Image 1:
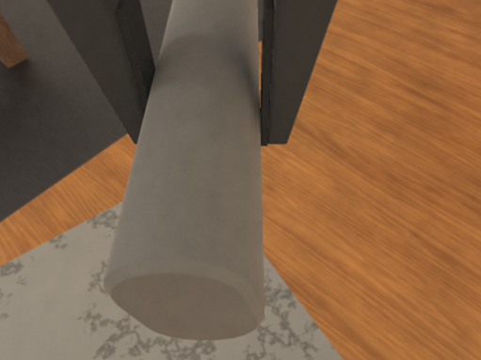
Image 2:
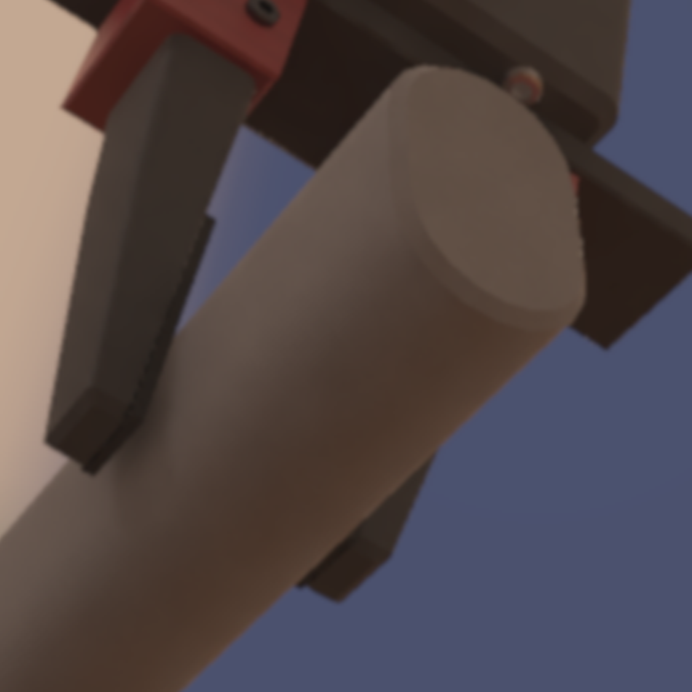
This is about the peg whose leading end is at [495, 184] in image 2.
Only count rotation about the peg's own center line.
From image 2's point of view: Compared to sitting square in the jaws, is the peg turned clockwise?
no

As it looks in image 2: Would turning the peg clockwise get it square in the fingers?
yes

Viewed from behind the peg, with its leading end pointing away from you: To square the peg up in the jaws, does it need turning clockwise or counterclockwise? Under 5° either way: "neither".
counterclockwise

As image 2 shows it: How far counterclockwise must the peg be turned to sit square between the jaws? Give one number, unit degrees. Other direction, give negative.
-12
